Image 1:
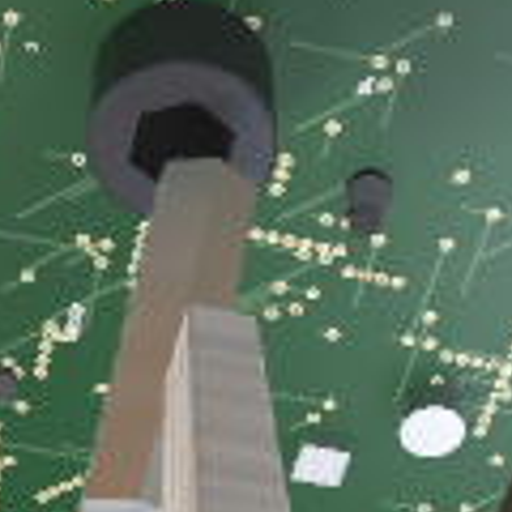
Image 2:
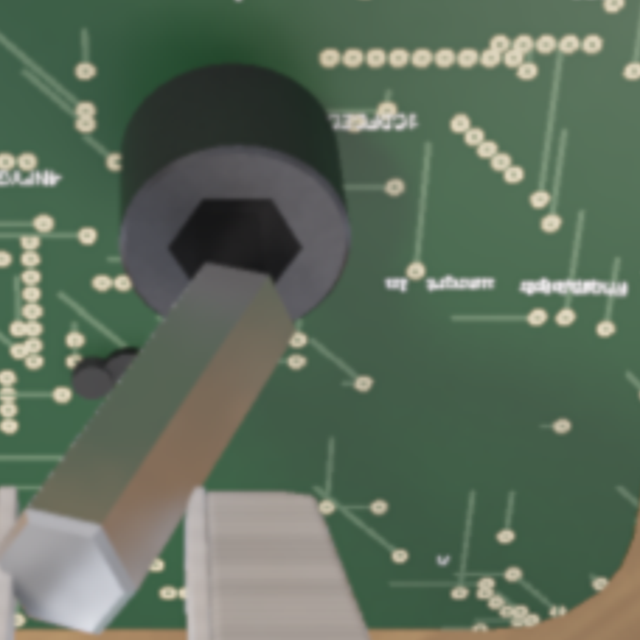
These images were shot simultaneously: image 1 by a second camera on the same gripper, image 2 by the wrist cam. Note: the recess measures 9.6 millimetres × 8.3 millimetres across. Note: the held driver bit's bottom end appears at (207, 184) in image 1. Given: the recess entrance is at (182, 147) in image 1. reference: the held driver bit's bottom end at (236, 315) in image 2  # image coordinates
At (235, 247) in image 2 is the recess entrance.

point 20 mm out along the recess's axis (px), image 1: (180, 286)
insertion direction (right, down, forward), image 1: [0.00, -0.62, 0.78]
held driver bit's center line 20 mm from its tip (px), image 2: (136, 463)
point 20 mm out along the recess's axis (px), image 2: (247, 424)
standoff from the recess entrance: 5.0 mm
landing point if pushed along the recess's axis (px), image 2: (234, 273)
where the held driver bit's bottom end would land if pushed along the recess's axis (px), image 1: (207, 152)
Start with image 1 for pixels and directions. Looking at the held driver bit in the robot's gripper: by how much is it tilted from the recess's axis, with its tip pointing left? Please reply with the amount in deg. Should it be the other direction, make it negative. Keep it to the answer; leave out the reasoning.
-10.4
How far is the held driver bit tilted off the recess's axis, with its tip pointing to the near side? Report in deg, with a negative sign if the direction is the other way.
+18.9
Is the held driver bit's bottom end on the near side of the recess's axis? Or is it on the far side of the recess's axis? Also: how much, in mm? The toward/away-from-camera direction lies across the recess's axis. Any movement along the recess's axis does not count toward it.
0.5 mm to the far side
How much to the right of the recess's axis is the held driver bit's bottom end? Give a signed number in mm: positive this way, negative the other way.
+2.2
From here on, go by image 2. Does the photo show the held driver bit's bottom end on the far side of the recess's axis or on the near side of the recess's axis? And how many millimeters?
2.2 mm to the far side
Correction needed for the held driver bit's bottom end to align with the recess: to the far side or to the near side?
near side
